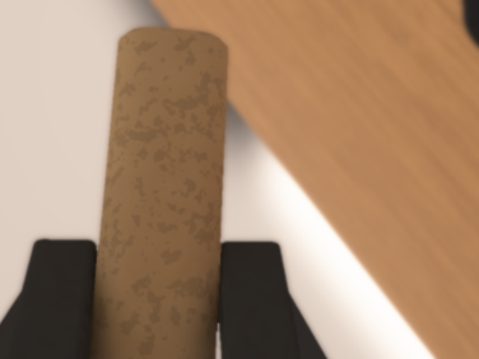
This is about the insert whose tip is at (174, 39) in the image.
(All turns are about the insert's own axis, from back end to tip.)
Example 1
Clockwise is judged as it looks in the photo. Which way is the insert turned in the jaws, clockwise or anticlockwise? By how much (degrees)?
4° clockwise
